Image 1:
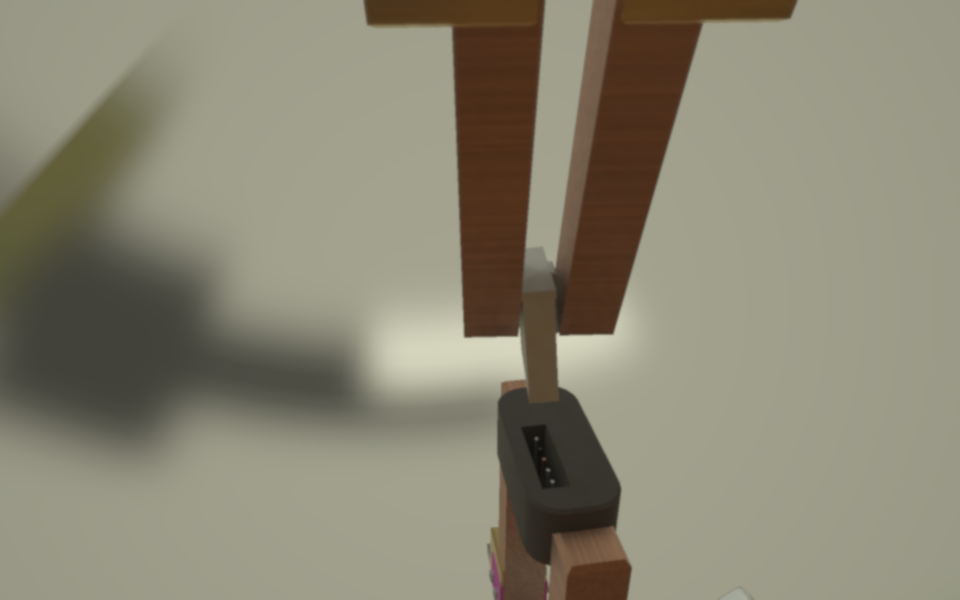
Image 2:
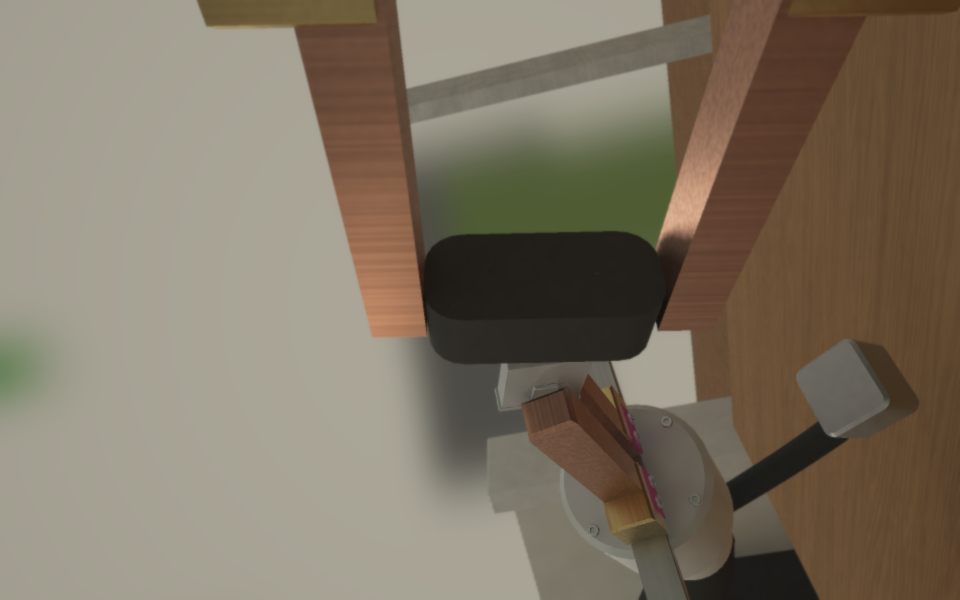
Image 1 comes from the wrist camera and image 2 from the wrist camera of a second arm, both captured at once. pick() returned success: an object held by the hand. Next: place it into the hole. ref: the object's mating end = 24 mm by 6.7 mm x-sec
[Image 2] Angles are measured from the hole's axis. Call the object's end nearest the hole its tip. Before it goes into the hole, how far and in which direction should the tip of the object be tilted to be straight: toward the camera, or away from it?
4.0° away from the camera
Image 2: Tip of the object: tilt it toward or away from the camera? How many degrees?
Away, 4.0°
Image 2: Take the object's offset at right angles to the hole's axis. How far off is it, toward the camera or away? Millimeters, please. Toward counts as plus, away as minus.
-2.1 mm
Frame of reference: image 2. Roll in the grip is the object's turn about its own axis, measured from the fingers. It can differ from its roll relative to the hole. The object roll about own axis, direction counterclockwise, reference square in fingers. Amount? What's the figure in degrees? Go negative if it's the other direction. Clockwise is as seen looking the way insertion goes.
-0.1
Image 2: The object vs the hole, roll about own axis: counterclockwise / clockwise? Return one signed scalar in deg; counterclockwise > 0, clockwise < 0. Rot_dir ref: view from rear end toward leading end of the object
-8.1
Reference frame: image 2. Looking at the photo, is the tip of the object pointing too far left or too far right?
It's pointing too far right.
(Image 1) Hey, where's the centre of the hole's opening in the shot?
[544, 454]
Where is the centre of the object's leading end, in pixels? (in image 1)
[538, 374]
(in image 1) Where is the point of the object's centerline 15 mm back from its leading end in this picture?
[535, 319]
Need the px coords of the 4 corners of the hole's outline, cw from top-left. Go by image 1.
[520, 426], [545, 424], [571, 485], [542, 489]
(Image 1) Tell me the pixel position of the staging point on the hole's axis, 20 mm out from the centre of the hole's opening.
[547, 390]
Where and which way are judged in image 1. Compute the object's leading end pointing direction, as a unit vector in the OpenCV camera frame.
[0.09, 0.90, 0.43]
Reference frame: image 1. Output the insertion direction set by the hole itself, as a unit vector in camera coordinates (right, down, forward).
[0.00, 0.89, 0.46]
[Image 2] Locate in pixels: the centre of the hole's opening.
[559, 307]
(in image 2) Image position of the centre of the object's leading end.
[548, 353]
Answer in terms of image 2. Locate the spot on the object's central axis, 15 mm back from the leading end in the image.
[542, 377]
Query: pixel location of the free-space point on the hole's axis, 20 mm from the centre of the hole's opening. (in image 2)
[552, 351]
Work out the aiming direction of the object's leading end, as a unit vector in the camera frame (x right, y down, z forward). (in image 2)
[0.04, -0.53, -0.85]
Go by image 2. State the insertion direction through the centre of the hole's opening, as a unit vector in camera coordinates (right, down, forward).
[-0.01, -0.60, -0.80]
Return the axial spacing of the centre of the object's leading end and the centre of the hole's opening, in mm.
24.4 mm
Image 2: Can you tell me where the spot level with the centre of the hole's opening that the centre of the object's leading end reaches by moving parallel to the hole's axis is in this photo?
[556, 299]
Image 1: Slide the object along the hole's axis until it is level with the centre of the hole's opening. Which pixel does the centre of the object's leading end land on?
[535, 454]
